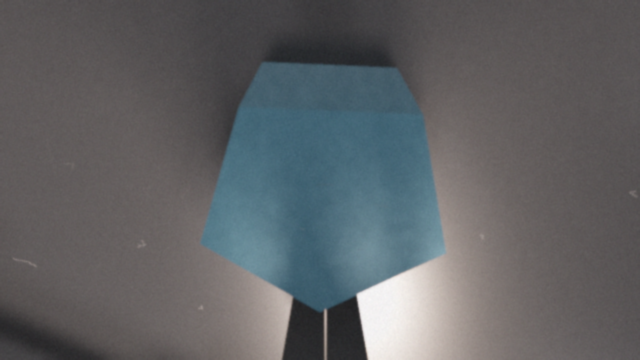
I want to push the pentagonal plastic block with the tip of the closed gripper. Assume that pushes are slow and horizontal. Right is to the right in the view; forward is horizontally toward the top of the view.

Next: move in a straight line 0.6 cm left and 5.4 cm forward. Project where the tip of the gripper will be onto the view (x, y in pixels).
(300, 165)

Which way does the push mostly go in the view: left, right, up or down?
up

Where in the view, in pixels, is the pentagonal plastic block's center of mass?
(325, 177)

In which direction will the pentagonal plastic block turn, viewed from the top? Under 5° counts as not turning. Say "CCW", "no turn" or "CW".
CW
